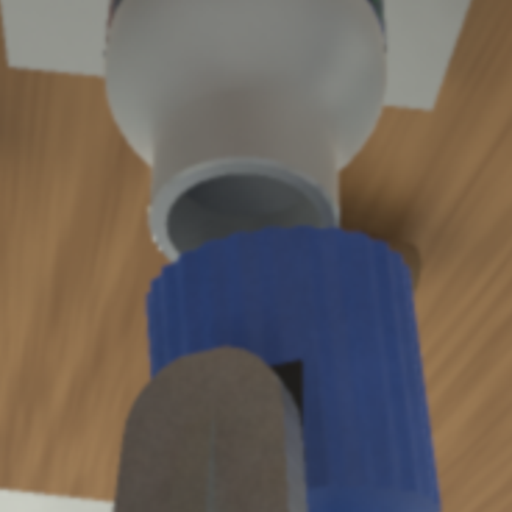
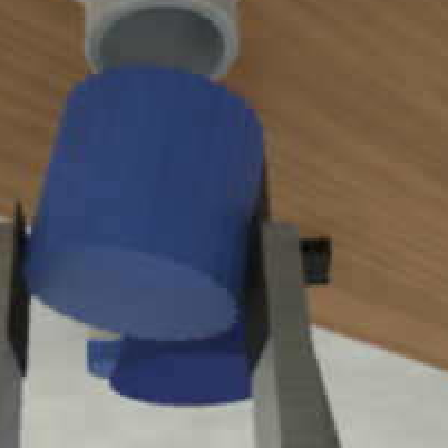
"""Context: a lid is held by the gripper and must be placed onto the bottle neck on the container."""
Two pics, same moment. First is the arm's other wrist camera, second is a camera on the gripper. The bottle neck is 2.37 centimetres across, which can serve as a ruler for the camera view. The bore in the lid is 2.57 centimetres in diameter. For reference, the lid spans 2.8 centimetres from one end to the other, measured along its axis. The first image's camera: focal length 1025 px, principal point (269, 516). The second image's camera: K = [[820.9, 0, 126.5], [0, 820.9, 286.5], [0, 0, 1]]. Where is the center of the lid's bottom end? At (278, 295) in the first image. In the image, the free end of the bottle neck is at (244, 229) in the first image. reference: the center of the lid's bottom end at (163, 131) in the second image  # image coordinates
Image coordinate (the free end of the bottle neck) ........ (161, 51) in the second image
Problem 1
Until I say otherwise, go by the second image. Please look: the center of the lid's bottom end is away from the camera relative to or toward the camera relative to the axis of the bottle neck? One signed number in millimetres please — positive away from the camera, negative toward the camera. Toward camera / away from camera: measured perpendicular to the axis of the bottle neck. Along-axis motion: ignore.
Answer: 4.7
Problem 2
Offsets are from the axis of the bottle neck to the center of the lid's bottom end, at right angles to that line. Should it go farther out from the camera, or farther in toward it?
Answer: Farther in toward the camera, 4.7 mm.
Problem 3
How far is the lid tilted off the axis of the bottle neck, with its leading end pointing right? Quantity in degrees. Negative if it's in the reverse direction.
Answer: 11.0
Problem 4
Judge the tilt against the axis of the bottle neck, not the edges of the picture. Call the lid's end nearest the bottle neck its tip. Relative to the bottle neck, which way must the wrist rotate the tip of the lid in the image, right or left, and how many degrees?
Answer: Left, 11.0 degrees
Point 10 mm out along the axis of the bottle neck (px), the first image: (243, 295)
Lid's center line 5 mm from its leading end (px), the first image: (282, 334)
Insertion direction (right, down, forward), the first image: [0.00, -0.91, 0.42]
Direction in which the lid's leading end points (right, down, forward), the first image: [-0.09, -0.96, 0.25]
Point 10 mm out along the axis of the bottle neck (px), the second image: (162, 104)
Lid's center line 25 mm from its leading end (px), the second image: (132, 276)
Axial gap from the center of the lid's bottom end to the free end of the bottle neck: 11.5 mm
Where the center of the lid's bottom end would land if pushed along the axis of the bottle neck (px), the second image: (161, 71)
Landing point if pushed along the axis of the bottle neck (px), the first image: (278, 218)
